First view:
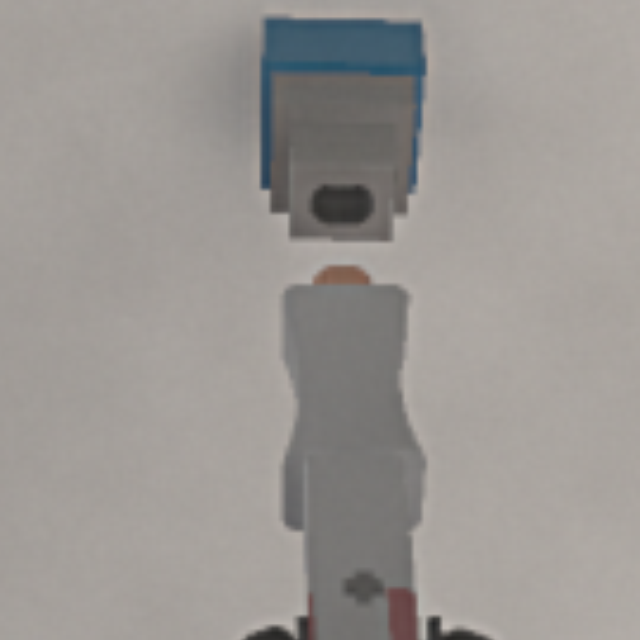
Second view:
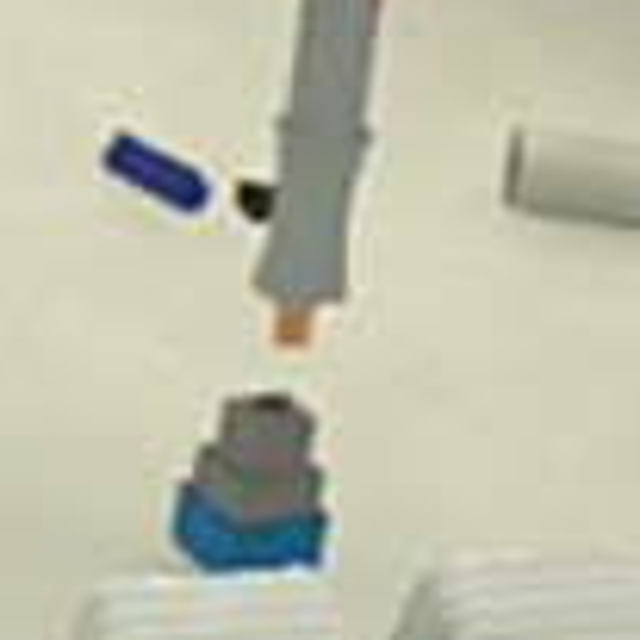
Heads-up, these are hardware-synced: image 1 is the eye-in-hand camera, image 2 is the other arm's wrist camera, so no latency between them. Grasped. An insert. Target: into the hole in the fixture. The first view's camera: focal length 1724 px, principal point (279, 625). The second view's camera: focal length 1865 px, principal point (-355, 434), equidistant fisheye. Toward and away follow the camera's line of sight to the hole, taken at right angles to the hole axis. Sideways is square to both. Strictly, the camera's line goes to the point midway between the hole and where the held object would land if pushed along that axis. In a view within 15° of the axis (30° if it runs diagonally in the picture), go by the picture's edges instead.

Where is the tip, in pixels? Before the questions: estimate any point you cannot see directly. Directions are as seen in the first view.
(342, 282)
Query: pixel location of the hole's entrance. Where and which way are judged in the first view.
(342, 204)
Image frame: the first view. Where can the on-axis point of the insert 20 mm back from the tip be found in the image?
(348, 403)
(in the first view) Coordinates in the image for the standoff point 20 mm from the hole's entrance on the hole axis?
(344, 318)
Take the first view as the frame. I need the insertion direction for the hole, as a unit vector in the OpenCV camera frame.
[0.01, -0.71, 0.70]
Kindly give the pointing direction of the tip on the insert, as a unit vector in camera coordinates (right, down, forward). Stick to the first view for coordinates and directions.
[0.00, -0.70, 0.72]
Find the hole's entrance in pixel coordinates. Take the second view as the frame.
(271, 405)
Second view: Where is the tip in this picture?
(290, 343)
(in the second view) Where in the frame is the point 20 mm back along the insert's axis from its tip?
(311, 210)
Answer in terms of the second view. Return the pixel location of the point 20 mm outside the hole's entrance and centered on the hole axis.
(292, 279)
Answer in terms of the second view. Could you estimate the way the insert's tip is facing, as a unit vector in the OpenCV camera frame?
[-0.02, 0.90, 0.44]
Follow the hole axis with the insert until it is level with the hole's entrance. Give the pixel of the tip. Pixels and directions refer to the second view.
(278, 412)
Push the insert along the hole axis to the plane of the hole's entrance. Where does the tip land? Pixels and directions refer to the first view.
(340, 222)
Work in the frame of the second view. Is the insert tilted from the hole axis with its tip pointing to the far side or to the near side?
Near side
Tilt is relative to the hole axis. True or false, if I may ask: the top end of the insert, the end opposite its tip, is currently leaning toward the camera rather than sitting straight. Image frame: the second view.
False
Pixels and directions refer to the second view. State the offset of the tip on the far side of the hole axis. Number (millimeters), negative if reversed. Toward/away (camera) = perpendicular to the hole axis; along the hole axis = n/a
-1.7
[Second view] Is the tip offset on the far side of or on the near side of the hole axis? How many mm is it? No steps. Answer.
1.7 mm to the near side
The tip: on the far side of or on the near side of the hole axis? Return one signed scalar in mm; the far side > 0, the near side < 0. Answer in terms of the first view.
2.1
